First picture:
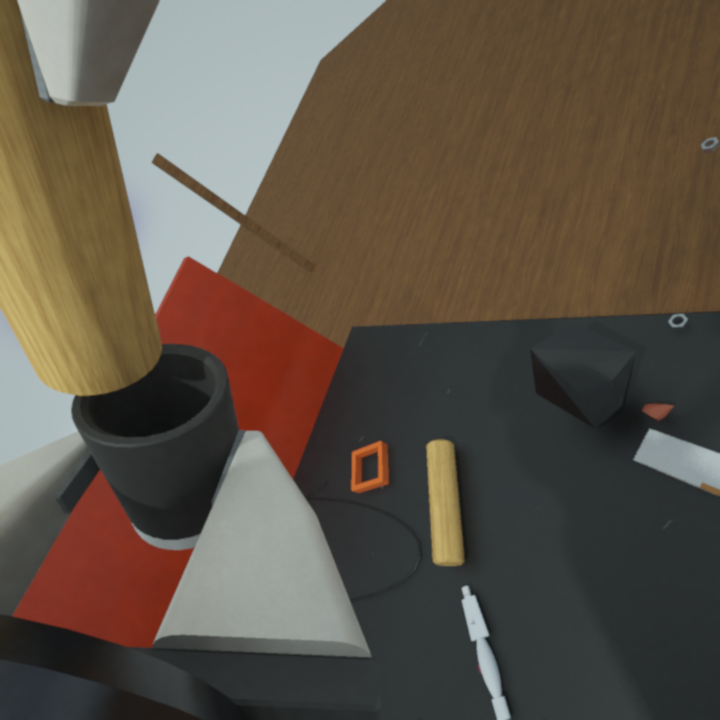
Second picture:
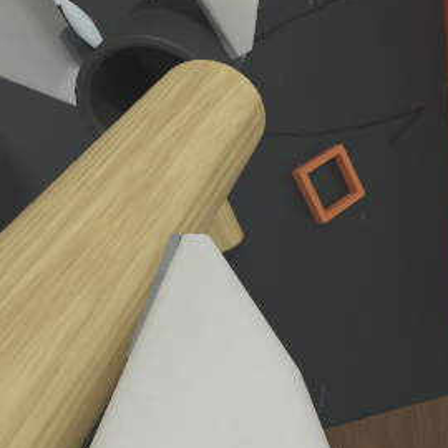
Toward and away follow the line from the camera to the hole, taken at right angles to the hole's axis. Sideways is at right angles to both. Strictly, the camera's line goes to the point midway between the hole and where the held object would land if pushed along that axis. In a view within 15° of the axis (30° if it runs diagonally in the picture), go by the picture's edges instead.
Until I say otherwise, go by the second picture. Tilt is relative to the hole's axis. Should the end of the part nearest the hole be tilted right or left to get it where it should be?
left
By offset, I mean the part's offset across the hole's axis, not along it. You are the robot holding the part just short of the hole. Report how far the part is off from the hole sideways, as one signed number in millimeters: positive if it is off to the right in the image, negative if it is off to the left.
+12.6 mm
